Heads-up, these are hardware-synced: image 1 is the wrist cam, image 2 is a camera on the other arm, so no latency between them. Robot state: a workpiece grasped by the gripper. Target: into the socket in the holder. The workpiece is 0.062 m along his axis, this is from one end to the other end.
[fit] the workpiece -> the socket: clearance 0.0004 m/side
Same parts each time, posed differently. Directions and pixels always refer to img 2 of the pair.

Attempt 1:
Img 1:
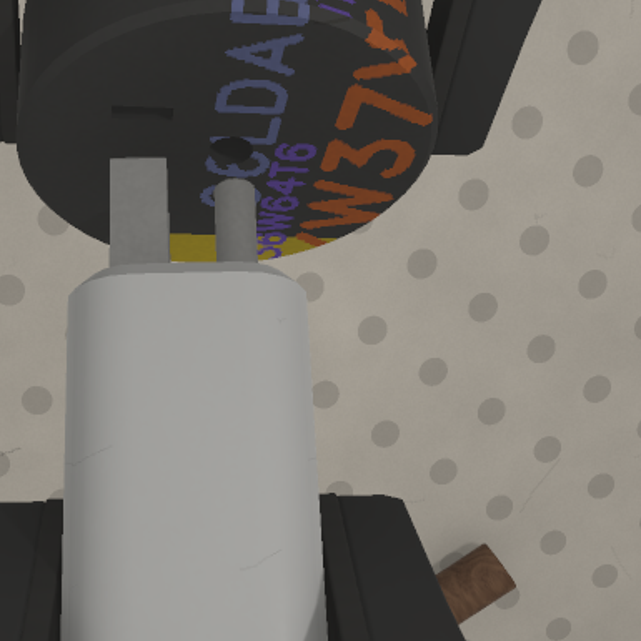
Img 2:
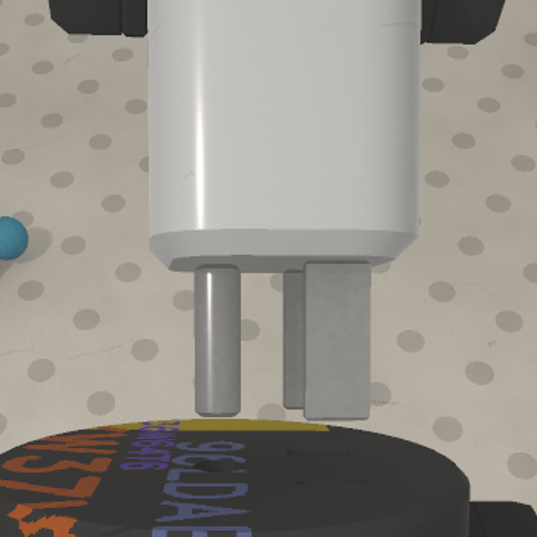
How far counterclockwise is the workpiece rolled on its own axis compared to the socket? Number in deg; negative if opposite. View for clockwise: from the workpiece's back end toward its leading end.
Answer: 5
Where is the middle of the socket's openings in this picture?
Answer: (275, 466)
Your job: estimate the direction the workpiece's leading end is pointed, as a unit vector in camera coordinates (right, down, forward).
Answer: [0.00, 1.00, 0.06]

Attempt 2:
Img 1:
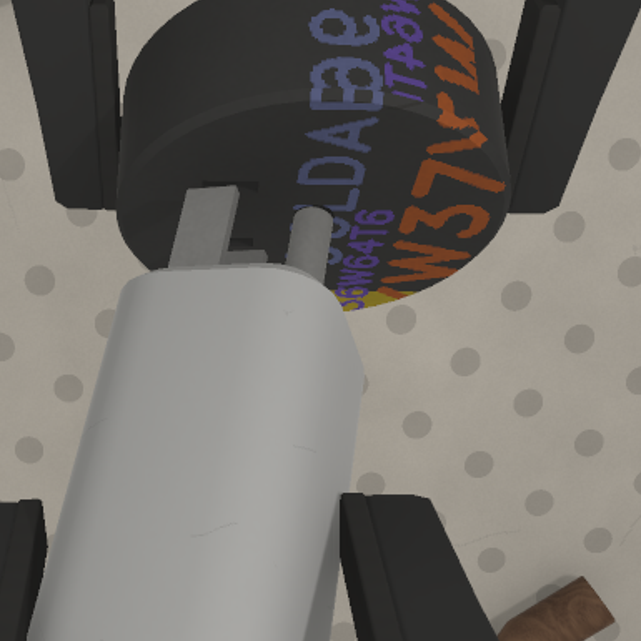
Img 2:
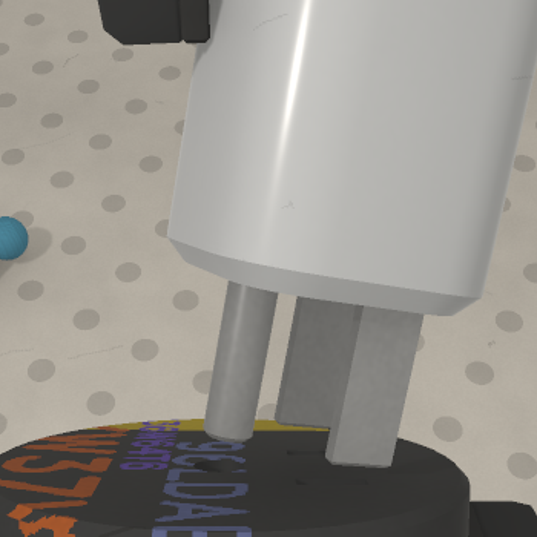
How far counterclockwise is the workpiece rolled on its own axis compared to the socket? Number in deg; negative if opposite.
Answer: 20
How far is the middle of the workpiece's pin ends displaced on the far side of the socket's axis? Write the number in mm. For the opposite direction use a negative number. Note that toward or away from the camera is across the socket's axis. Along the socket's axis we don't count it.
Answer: -5
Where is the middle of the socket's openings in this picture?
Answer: (275, 466)
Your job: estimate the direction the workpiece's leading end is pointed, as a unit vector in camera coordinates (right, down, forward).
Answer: [-0.17, 0.96, 0.20]

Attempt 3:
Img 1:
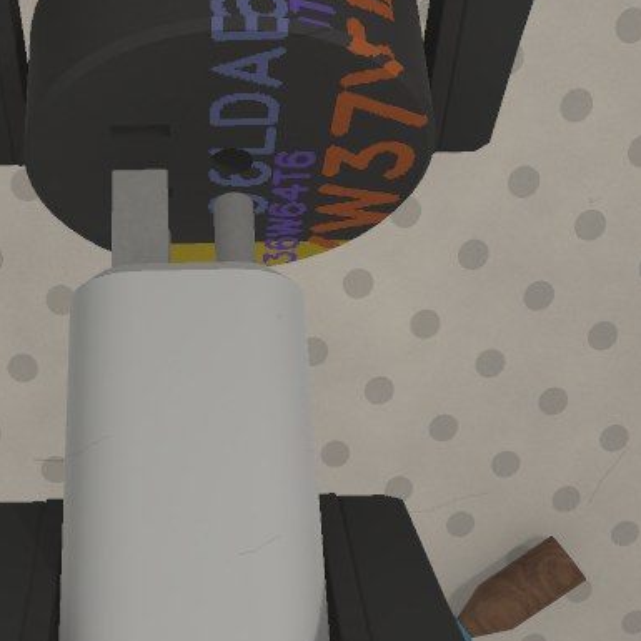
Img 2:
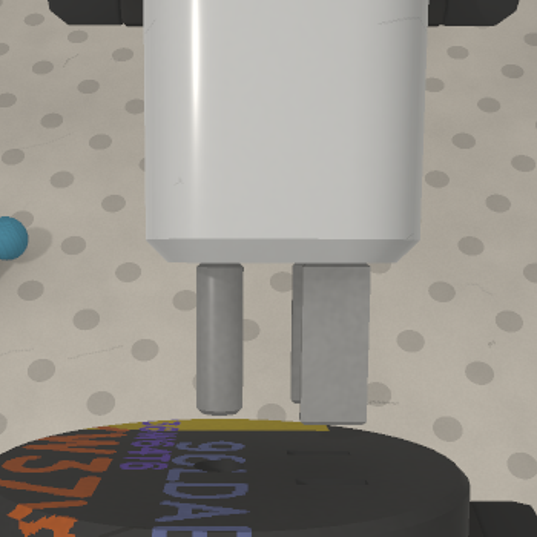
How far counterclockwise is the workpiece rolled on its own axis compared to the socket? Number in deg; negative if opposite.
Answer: 0
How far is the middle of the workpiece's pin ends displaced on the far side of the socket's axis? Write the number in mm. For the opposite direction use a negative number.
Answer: 0
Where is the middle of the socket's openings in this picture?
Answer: (275, 466)
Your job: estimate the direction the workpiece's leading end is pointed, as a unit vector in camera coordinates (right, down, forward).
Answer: [0.00, 0.99, 0.15]

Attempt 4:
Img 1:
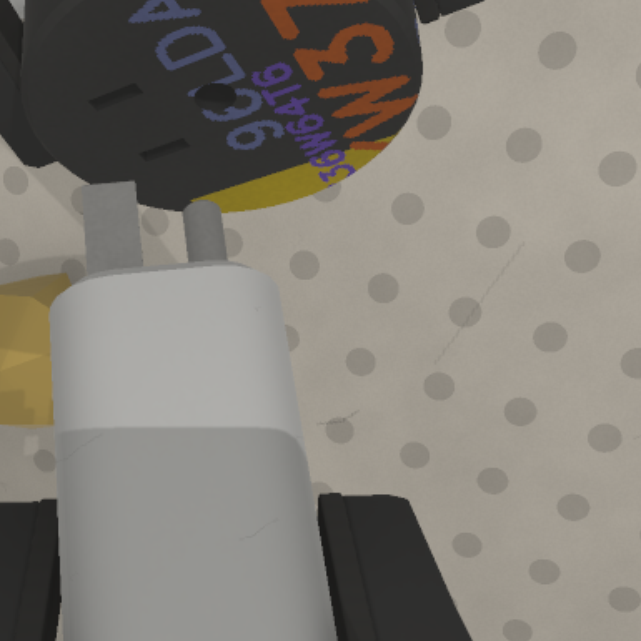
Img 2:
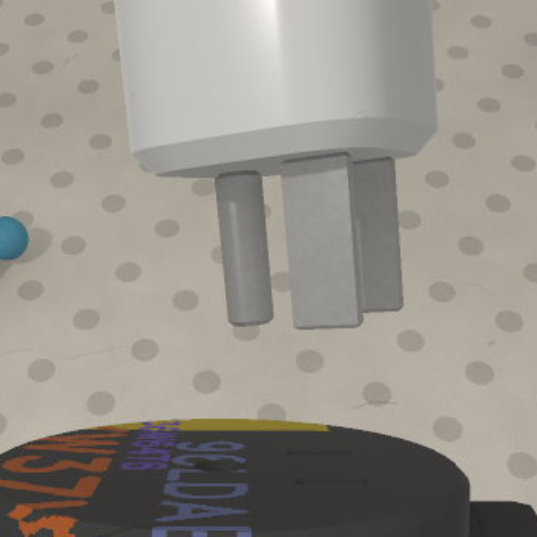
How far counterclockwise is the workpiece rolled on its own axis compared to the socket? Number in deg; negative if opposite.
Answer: -28
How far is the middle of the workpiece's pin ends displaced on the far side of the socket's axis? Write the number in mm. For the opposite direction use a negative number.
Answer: -1
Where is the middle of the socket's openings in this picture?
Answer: (275, 466)
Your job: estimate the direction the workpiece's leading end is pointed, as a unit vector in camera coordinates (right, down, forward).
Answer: [0.10, 0.98, 0.17]

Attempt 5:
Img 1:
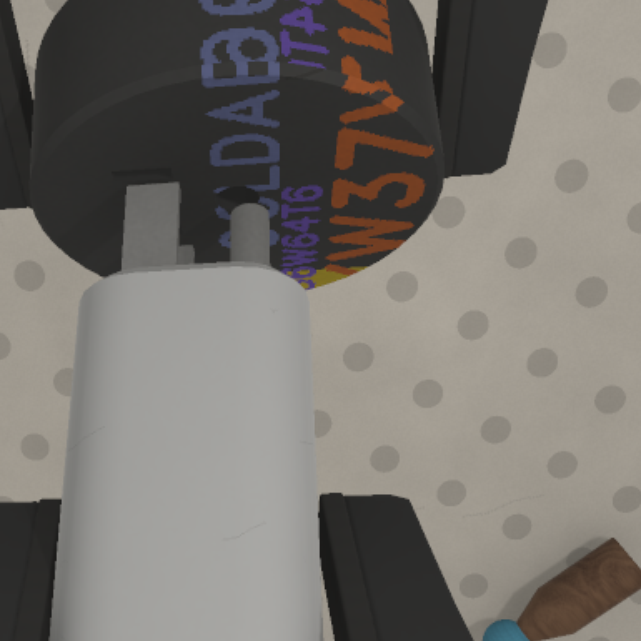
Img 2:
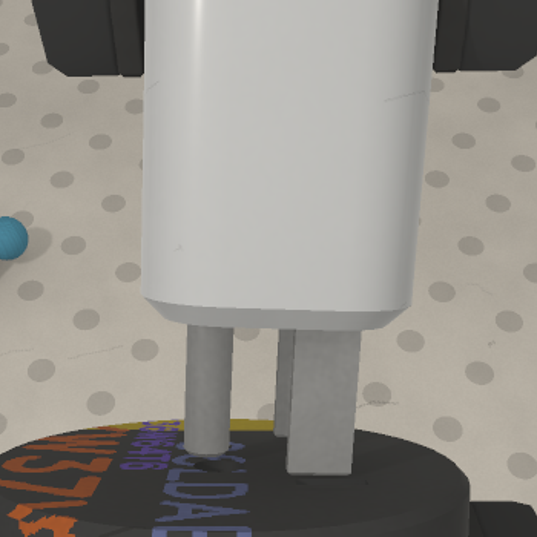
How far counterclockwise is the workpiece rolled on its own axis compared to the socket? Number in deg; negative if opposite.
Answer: 3
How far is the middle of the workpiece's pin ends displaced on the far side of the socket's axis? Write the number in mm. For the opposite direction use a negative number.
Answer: 2
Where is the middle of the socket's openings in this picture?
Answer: (275, 466)
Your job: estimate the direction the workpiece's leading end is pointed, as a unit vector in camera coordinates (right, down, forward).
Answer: [-0.04, 0.97, 0.23]
